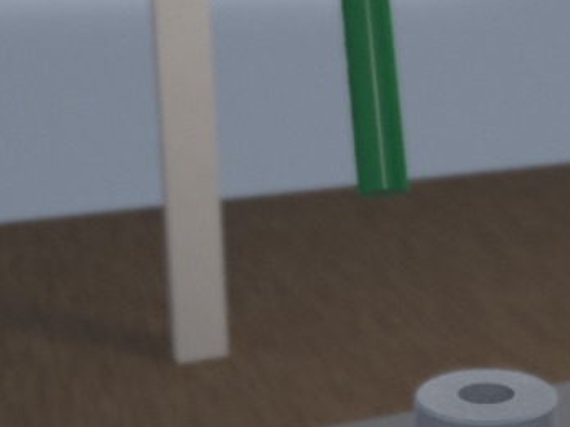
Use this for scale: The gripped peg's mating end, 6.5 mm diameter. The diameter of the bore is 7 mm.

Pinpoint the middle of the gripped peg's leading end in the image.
[383, 193]
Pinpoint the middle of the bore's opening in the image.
[485, 393]
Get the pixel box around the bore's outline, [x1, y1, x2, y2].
[457, 382, 514, 404]
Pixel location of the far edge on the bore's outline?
[484, 382]
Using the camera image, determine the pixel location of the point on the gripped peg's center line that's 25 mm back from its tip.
[365, 4]
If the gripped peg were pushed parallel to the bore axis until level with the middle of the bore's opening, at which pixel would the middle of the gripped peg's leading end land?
[386, 367]
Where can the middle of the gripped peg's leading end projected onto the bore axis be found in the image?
[485, 209]
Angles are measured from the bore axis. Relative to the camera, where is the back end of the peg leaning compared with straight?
Away from the camera
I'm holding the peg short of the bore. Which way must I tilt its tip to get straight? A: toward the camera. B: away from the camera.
B
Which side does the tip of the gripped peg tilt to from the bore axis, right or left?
Right
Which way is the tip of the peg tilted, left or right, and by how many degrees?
Right, 5 degrees
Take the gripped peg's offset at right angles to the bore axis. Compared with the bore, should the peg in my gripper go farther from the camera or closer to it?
It should go closer to the camera.
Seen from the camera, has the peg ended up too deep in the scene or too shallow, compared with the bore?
Too deep
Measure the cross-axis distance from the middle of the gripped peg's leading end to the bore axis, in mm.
15.8 mm
